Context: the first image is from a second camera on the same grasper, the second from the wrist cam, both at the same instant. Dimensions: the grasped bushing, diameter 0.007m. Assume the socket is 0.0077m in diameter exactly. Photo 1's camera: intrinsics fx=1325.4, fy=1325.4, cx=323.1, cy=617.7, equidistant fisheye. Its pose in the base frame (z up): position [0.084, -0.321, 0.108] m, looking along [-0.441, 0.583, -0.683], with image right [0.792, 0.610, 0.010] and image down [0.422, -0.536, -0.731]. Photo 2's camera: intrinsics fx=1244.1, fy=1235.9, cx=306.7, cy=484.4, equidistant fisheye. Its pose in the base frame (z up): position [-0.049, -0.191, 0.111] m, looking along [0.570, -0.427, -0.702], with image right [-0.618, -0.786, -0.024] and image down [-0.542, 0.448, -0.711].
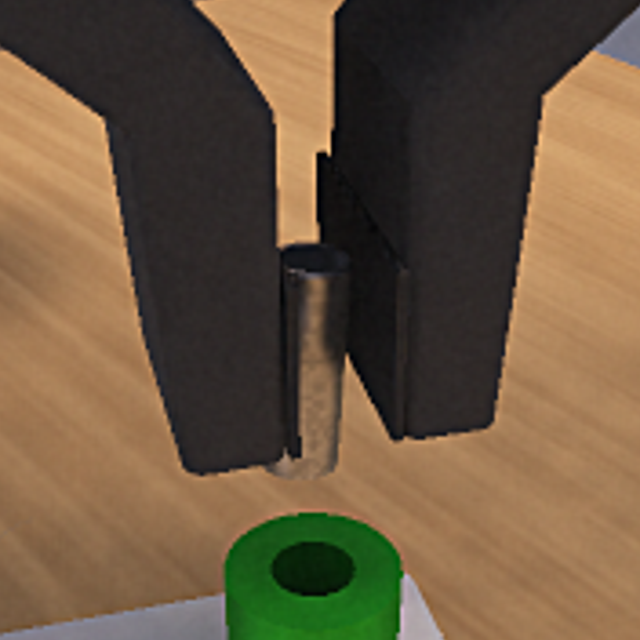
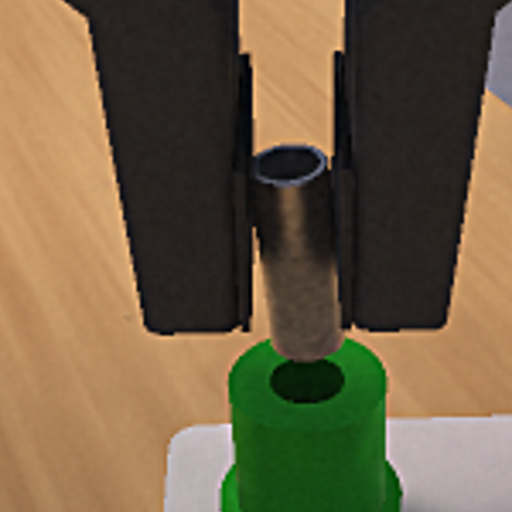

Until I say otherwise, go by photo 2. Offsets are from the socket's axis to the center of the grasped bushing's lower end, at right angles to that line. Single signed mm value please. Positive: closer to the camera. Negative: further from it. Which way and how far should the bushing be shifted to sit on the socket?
-4.6
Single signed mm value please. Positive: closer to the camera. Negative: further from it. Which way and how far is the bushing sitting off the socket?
4.6
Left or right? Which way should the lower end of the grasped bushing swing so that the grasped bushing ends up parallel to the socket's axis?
left
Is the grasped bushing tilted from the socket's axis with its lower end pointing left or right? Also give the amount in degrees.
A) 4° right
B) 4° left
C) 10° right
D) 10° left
A
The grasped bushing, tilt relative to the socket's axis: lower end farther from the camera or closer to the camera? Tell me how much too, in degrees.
farther, 2°
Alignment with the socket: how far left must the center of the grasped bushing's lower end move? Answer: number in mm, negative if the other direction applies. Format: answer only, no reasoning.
+0.2
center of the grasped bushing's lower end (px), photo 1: (298, 458)
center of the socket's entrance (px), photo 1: (313, 568)
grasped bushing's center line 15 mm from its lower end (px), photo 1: (307, 307)
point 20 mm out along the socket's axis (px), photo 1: (314, 382)
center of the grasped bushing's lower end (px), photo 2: (308, 337)
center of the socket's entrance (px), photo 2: (307, 379)
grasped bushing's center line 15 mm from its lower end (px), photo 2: (293, 206)
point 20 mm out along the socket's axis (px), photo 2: (302, 214)
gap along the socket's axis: 9.1 mm
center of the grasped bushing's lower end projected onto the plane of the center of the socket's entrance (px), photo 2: (310, 409)
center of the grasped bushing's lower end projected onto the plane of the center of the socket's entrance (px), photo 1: (298, 537)
